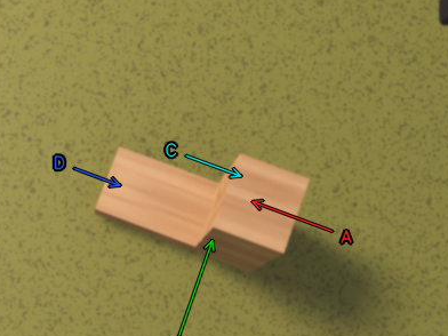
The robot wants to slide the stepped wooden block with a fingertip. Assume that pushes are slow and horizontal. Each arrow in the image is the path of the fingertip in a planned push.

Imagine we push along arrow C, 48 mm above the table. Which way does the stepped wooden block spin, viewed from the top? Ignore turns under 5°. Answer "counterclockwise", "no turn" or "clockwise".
clockwise
